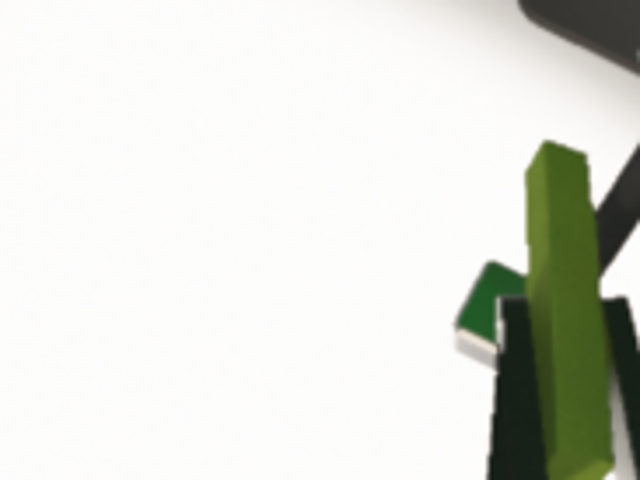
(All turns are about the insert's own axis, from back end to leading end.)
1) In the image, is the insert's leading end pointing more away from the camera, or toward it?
away
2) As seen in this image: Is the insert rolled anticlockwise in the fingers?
no
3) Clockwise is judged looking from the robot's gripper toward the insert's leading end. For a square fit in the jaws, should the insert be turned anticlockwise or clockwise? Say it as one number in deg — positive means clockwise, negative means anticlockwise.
-23.1
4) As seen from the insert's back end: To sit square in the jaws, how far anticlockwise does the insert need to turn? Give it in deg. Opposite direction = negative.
23.1
